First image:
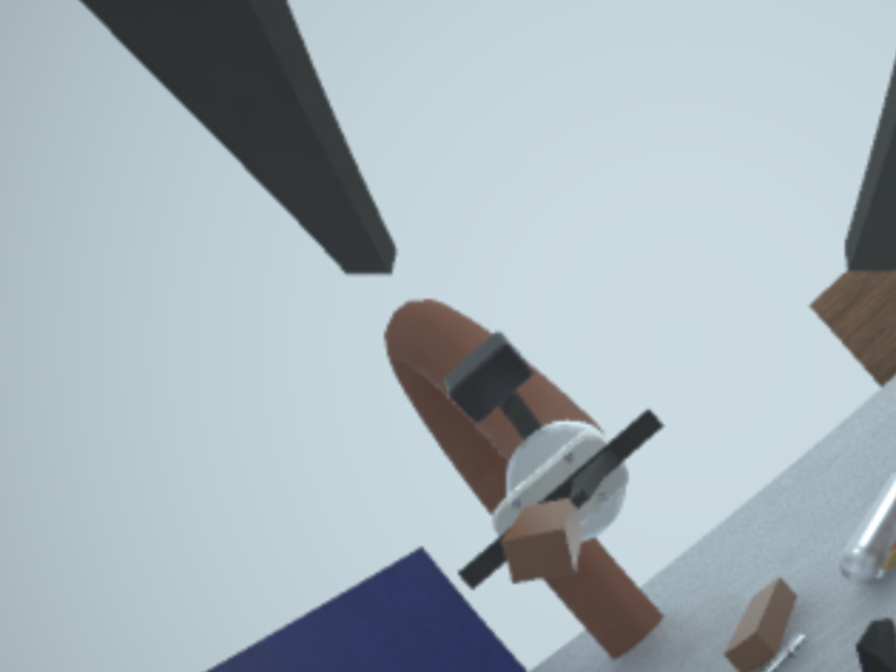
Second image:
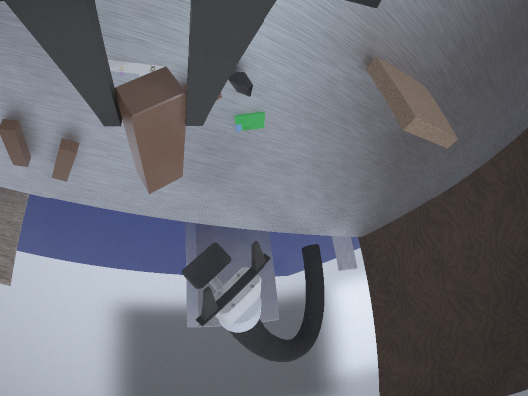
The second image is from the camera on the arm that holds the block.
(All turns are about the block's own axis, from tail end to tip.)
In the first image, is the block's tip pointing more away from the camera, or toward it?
toward
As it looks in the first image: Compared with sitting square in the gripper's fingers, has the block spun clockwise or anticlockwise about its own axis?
clockwise
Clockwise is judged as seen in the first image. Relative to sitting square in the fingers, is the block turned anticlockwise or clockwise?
clockwise
